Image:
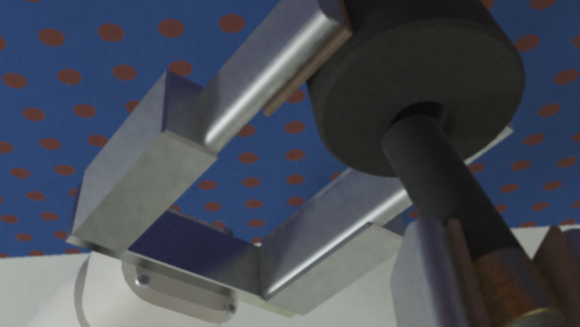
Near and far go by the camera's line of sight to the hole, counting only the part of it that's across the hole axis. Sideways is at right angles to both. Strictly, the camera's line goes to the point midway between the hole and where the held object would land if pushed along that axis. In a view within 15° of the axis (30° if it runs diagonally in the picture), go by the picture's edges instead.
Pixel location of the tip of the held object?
(409, 135)
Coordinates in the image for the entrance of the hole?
(421, 126)
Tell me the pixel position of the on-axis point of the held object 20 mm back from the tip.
(449, 200)
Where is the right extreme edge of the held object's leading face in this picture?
(436, 122)
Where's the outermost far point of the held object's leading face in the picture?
(416, 152)
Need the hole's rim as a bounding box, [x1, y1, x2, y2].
[391, 103, 451, 147]
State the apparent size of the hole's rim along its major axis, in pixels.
62
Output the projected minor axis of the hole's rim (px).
41
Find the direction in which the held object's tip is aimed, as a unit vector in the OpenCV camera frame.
[-0.20, -0.62, 0.76]
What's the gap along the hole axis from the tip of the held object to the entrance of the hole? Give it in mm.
3 mm
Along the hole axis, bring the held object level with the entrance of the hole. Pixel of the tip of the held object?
(405, 127)
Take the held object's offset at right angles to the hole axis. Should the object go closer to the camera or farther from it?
Farther
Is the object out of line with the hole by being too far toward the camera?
Yes
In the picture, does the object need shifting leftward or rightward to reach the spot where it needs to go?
It needs shifting rightward.
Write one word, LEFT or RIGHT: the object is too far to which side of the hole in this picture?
LEFT
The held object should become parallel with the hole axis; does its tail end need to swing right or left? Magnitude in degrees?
7.2° left
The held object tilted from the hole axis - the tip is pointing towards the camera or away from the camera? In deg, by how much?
4.5° towards
